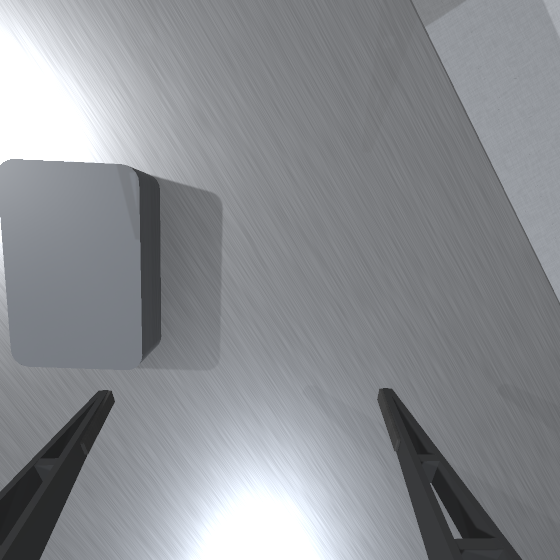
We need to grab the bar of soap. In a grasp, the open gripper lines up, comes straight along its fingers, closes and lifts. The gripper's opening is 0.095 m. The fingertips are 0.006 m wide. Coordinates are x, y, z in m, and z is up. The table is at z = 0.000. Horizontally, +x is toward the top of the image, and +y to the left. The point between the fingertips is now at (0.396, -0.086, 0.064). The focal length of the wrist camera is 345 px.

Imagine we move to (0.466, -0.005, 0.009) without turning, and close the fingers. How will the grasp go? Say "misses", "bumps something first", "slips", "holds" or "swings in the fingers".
holds
